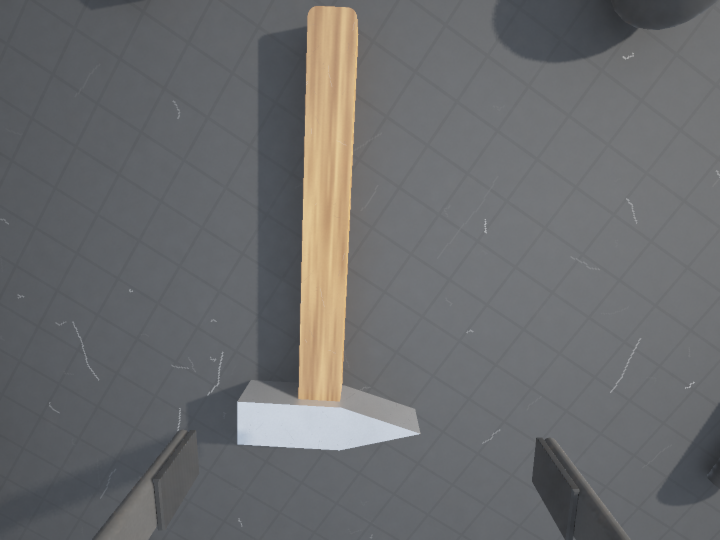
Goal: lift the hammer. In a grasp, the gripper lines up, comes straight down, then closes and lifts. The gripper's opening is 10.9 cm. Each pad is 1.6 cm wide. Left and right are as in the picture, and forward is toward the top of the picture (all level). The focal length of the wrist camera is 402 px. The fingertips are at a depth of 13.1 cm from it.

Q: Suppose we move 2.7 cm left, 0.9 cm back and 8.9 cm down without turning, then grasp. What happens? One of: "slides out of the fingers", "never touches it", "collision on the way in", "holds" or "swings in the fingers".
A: holds
